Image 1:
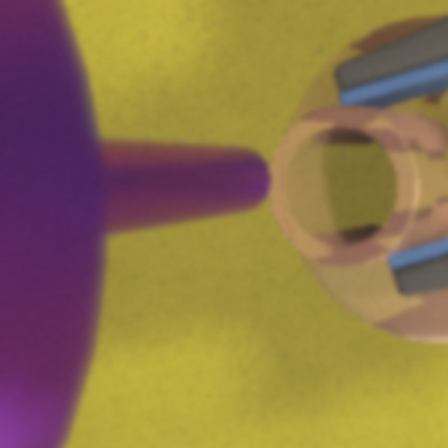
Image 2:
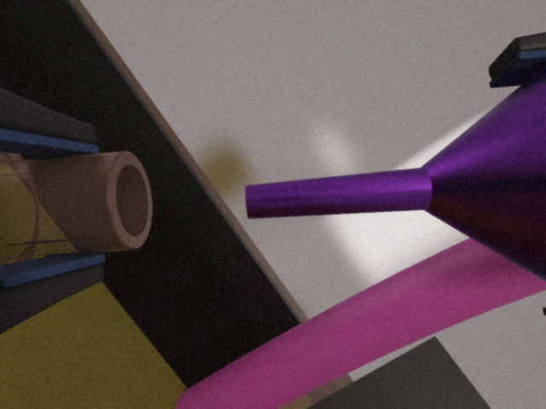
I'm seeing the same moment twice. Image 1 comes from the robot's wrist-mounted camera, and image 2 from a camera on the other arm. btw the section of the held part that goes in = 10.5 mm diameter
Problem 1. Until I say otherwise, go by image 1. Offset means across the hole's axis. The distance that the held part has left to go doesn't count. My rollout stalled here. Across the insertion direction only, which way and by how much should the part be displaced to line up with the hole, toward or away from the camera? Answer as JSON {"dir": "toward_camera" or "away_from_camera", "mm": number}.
{"dir": "toward_camera", "mm": 2.9}
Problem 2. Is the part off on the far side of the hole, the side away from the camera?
Yes
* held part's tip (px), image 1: (240, 179)
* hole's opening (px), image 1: (340, 186)
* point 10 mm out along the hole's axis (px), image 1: (315, 188)
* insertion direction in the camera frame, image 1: [0.27, -0.05, 0.96]
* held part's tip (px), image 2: (247, 202)
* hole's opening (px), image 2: (133, 200)
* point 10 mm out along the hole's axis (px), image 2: (174, 197)
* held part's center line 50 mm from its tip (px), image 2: (452, 186)
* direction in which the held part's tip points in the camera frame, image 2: [-1.00, 0.08, 0.03]
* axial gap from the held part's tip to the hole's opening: 27.2 mm
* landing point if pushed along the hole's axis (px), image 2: (138, 210)
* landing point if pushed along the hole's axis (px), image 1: (321, 175)
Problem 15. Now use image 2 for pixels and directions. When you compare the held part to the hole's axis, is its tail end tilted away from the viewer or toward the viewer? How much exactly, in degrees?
away, 0.3 degrees
